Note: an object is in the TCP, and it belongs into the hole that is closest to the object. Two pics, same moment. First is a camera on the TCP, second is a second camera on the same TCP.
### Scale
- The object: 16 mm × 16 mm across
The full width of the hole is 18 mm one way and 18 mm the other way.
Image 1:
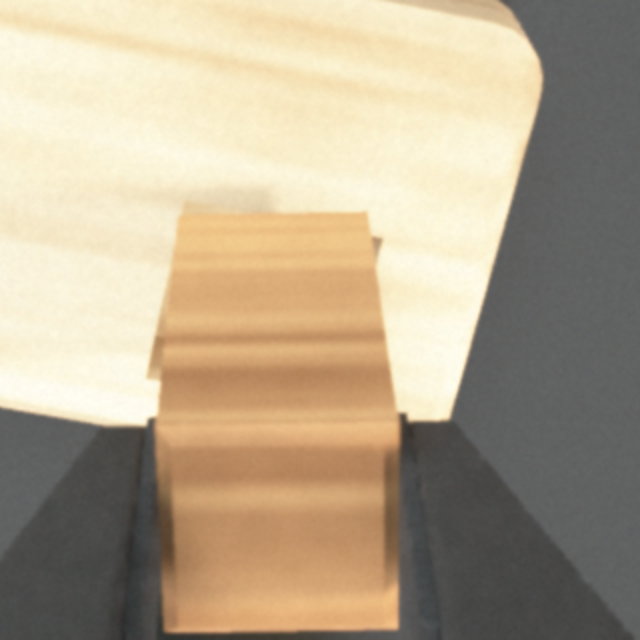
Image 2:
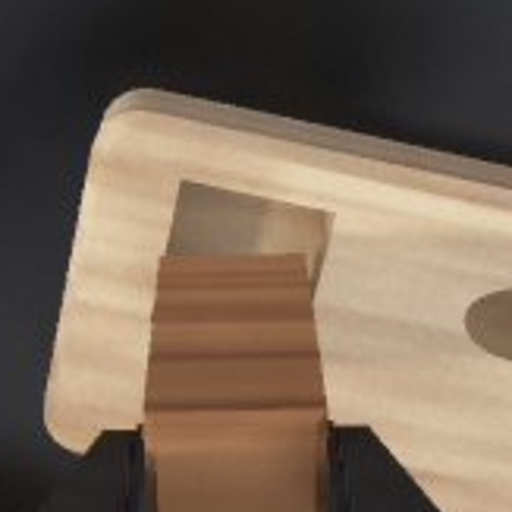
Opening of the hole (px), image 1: (262, 309)
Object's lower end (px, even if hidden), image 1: (274, 293)
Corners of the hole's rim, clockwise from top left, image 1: (184, 200), (383, 237), (337, 414), (144, 379)
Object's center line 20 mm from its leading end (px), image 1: (276, 410)
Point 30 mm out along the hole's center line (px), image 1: (274, 494)
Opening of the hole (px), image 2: (241, 268)
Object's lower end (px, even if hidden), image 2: (233, 317)
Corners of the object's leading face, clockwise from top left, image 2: (169, 260), (295, 258), (295, 370), (173, 373)
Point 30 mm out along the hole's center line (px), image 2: (237, 391)
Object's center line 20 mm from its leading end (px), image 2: (234, 403)
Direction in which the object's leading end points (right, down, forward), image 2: [0.01, -0.32, 0.95]
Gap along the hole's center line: 5 mm
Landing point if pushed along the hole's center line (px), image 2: (234, 299)
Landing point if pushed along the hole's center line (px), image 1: (272, 269)

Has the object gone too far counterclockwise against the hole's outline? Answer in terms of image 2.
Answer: Yes

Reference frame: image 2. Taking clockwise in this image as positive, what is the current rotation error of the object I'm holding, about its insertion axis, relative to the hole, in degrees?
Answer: -13°

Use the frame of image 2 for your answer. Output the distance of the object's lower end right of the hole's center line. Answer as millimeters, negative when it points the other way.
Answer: -1

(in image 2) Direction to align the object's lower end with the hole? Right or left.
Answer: Right

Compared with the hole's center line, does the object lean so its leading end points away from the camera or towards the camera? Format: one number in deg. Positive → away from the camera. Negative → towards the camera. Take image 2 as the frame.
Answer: 0

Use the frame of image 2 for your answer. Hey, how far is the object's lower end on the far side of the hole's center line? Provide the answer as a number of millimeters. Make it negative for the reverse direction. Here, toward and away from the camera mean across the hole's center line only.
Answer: 4
